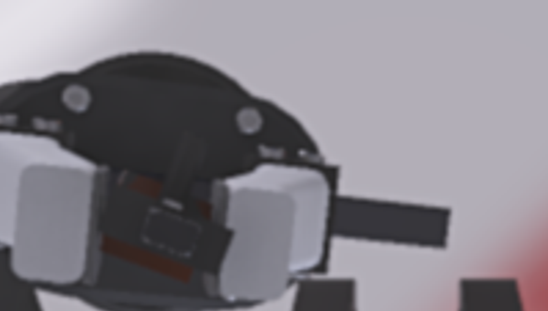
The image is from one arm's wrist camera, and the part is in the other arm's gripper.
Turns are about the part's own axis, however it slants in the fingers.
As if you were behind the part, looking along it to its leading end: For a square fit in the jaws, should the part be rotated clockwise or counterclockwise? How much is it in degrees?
clockwise, 15 degrees
